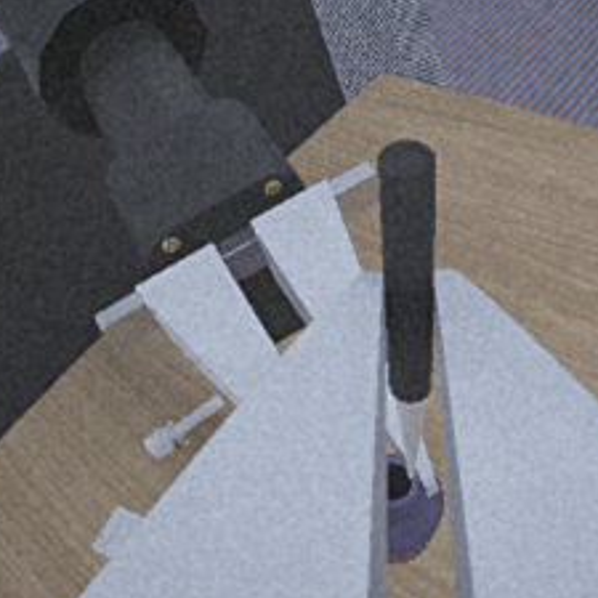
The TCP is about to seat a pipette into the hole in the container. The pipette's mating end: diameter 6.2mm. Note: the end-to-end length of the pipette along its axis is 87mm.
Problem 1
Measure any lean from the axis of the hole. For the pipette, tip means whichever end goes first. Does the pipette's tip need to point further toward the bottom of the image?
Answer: No

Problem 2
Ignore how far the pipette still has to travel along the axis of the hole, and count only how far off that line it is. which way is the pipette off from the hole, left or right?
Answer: right

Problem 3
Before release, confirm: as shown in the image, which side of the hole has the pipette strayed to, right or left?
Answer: Right
